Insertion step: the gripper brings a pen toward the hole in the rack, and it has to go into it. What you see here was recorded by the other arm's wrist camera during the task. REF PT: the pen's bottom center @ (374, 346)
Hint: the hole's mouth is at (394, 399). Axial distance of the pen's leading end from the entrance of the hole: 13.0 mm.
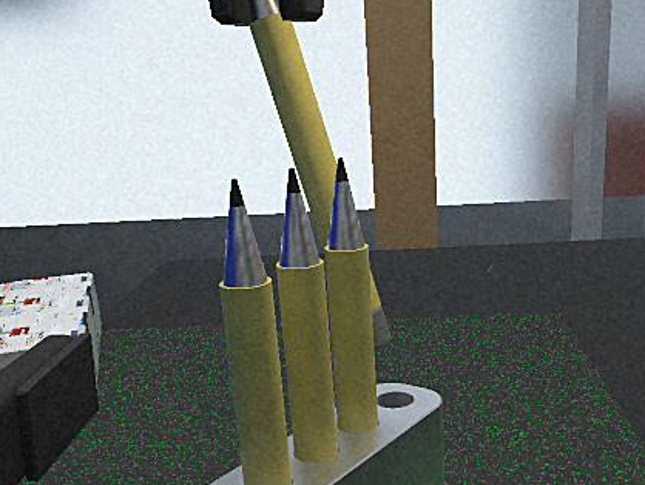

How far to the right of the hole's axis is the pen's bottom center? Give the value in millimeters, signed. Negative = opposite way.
-4.5

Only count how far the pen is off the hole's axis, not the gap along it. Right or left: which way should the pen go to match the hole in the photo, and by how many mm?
Right, 4.5 mm
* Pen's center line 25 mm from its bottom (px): (345, 255)
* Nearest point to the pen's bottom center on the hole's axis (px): (392, 352)
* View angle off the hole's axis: 66°
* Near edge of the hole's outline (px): (395, 408)
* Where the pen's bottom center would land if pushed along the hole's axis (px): (377, 392)

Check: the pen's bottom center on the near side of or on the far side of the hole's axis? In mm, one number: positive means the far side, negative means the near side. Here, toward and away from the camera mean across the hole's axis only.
5.4

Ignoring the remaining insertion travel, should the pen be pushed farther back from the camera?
No.
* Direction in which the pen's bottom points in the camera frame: [0.29, 0.92, 0.24]
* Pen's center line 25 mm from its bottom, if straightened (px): (369, 252)

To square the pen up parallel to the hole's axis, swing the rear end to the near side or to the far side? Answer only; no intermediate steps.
Near side

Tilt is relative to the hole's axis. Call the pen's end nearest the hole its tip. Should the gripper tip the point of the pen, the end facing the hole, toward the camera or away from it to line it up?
Away from it

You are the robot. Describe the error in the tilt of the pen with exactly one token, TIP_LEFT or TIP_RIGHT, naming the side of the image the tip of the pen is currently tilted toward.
TIP_RIGHT
